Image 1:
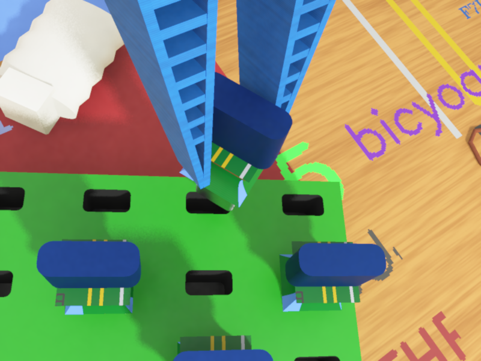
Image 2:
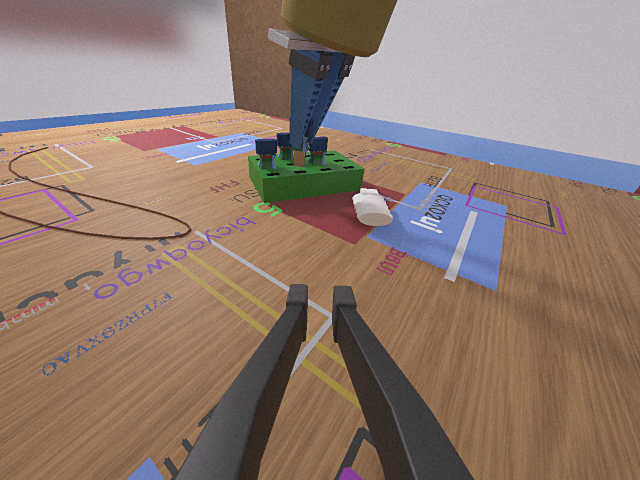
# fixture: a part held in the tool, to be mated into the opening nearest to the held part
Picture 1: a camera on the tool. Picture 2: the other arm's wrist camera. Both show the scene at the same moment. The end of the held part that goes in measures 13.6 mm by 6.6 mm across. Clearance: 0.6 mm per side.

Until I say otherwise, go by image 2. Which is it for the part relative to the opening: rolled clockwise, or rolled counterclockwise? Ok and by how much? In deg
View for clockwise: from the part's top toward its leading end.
Clockwise, 32.3°
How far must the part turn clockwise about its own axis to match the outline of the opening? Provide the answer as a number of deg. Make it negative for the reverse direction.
-32.3
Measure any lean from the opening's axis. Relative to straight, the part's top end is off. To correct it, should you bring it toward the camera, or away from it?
away
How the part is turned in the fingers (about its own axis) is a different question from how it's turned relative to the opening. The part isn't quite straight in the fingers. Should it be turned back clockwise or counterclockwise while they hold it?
It should be turned back clockwise, 26.8 degrees.
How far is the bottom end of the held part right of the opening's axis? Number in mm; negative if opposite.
-2.0
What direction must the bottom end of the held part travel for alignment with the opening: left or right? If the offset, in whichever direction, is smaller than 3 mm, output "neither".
neither
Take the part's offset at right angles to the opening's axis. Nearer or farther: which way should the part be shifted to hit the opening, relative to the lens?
Farther
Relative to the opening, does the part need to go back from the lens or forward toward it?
Back from the lens, 0.9 mm.
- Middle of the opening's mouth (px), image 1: [208, 202]
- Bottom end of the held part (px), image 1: [217, 194]
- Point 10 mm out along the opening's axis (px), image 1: [211, 191]
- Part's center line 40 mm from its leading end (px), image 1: [236, 127]
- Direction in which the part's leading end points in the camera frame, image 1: [-0.16, 0.44, 0.88]
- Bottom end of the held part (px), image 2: [299, 165]
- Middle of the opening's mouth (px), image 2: [300, 171]
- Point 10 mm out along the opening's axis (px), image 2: [300, 163]
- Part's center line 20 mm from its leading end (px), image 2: [300, 147]
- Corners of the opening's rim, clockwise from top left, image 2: [293, 171], [305, 170], [307, 172], [295, 173]
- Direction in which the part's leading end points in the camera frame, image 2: [-0.08, 0.79, 0.61]
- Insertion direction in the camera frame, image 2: [-0.06, 0.82, 0.57]
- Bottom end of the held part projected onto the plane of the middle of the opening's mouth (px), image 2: [298, 172]
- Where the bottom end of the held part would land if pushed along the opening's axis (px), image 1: [214, 202]
